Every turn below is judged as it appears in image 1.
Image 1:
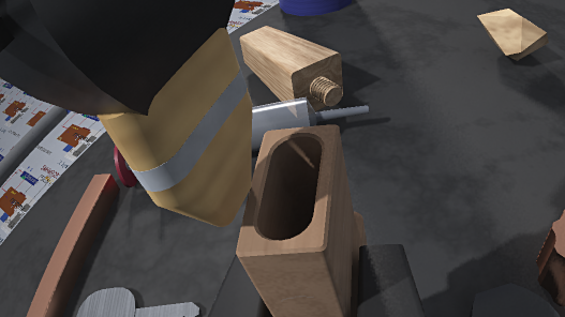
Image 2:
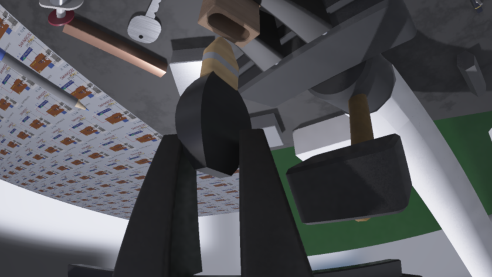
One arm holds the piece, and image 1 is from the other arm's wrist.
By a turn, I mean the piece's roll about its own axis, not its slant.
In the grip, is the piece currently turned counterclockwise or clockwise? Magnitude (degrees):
Counterclockwise, 29°

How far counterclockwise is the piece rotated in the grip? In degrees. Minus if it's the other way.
29
